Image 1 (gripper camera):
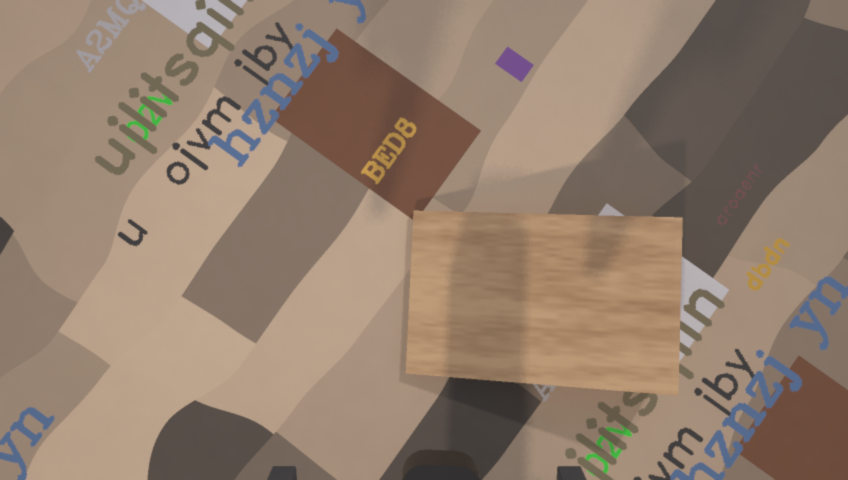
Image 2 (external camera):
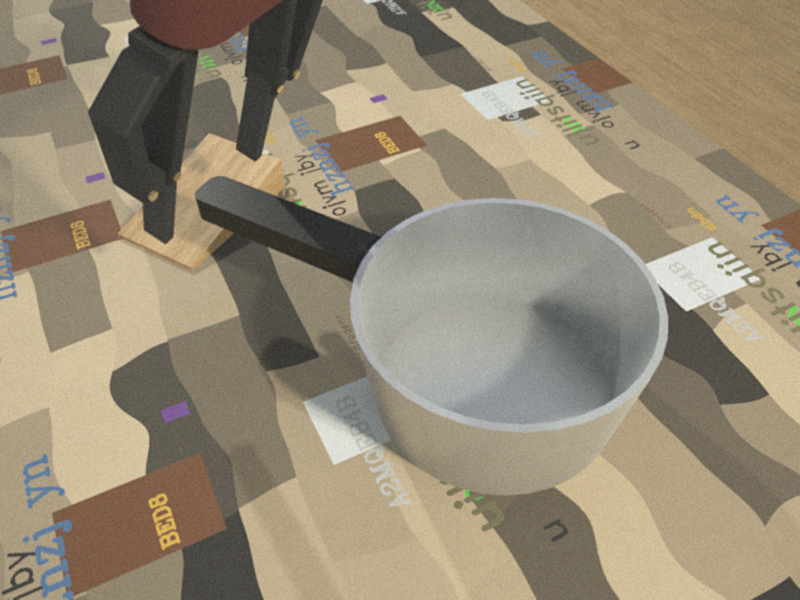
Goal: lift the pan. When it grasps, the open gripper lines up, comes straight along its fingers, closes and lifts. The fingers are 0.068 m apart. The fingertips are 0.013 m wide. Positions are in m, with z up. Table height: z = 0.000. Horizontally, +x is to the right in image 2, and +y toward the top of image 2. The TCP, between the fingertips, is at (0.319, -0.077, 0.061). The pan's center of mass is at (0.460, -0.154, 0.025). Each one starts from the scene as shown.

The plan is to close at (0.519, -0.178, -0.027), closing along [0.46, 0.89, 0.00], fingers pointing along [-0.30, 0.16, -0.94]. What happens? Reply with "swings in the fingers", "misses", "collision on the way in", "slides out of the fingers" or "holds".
collision on the way in

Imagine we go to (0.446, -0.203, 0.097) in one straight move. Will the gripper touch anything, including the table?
No.

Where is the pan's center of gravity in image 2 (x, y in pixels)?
(486, 349)
